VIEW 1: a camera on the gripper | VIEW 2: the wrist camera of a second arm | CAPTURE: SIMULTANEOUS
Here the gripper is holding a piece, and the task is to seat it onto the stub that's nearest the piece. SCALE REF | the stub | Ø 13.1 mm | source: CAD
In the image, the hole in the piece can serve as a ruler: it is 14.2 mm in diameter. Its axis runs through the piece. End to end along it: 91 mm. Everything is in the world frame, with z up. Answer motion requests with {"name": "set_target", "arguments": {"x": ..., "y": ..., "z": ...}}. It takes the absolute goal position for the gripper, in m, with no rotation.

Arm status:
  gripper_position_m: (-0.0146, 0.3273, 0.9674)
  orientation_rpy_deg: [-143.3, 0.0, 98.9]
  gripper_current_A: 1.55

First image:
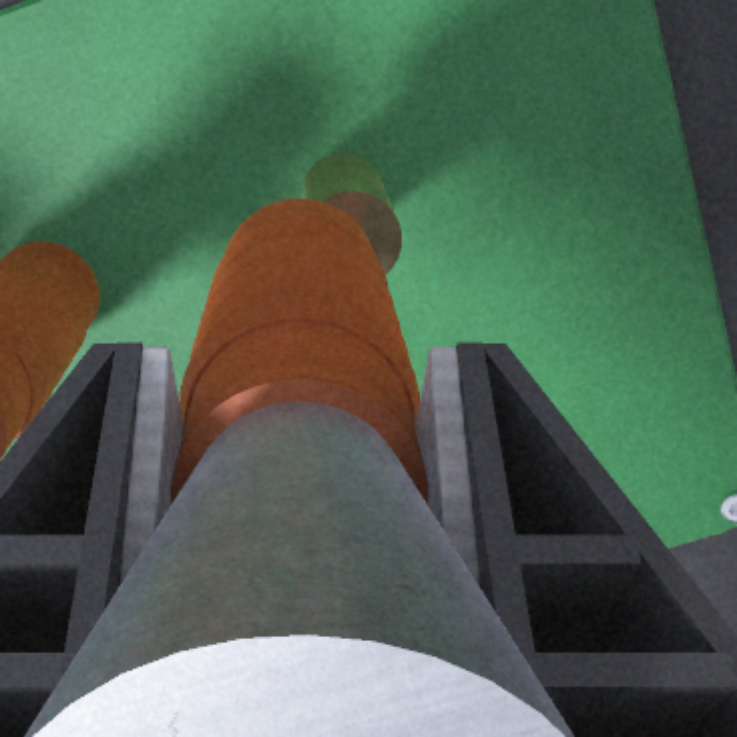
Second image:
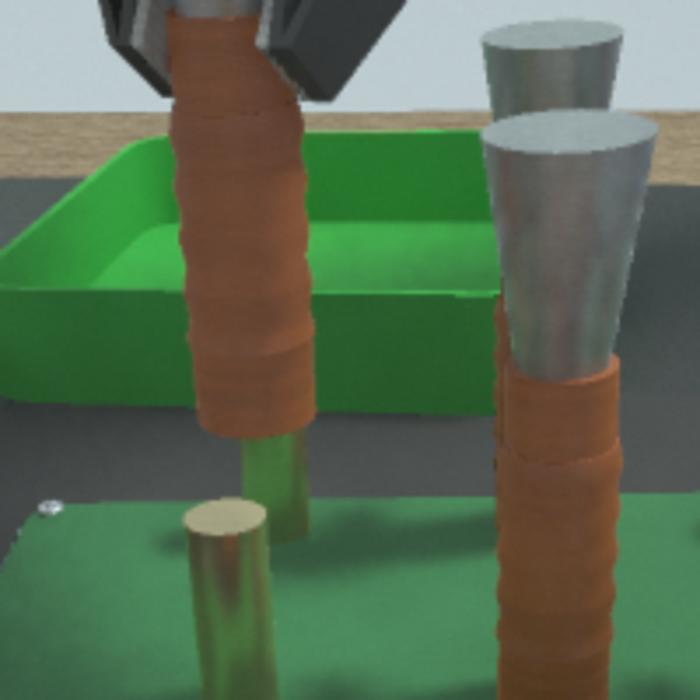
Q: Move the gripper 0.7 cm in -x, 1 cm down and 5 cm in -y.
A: {"name": "set_target", "arguments": {"x": -0.0216, "y": 0.2773, "z": 0.9574}}
